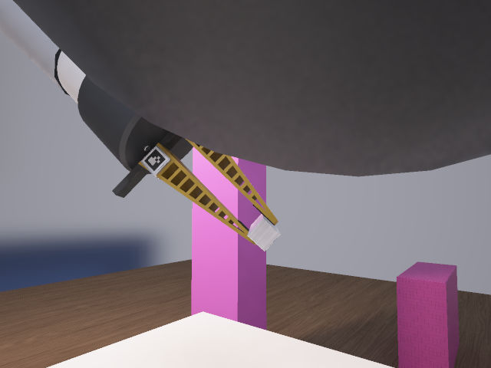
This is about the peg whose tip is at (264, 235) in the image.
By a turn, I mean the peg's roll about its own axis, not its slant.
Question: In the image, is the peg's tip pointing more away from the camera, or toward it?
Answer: Toward
